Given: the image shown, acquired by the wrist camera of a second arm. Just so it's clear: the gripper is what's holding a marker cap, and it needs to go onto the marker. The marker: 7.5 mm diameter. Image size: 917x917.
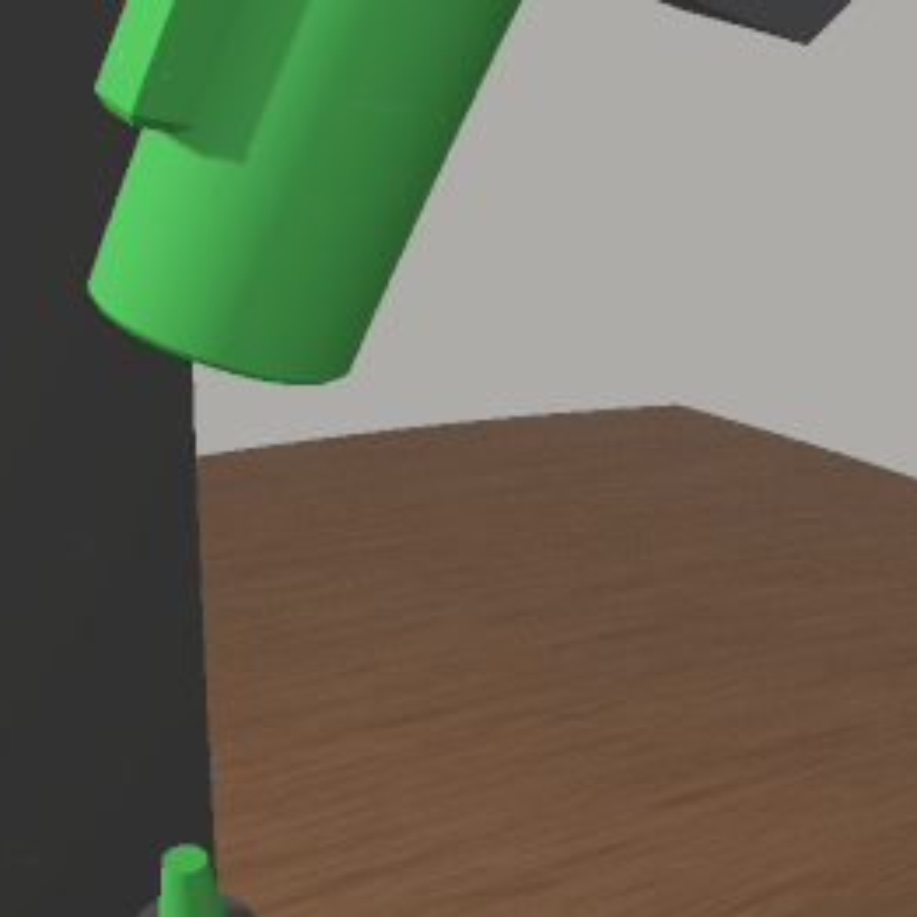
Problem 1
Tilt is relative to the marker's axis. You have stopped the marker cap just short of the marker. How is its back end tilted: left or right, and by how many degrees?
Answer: Right, 22°

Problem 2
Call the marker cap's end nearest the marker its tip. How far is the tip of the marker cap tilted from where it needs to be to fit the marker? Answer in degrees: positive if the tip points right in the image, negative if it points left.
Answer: -22°

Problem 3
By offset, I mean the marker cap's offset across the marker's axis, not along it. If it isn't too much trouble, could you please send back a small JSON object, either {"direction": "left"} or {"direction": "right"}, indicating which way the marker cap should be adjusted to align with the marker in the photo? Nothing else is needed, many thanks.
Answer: {"direction": "left"}

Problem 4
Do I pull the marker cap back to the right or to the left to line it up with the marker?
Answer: left

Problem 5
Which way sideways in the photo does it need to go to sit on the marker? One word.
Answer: left
